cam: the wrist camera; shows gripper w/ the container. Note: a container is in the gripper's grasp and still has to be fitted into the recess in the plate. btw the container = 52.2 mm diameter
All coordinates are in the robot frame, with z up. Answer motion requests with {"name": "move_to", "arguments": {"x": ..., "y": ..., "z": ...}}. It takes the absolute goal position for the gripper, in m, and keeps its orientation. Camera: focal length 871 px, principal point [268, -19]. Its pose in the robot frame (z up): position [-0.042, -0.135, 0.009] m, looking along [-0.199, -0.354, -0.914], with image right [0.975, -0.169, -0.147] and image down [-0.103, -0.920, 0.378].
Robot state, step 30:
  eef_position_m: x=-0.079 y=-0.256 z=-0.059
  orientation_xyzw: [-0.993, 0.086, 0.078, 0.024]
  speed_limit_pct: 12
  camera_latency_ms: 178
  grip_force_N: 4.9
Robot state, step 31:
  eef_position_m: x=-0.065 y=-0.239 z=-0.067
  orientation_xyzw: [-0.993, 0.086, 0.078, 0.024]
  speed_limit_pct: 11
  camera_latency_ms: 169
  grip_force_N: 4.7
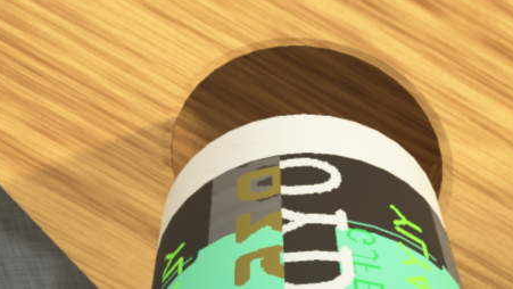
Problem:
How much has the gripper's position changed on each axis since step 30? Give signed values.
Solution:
x=0.014 y=0.017 z=-0.008
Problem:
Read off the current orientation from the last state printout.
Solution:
[-0.993, 0.086, 0.078, 0.024]
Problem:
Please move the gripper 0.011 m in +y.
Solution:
{"name": "move_to", "arguments": {"x": -0.065, "y": -0.228, "z": -0.067}}
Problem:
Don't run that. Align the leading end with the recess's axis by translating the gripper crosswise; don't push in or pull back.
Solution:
{"name": "move_to", "arguments": {"x": -0.064, "y": -0.232, "z": -0.067}}
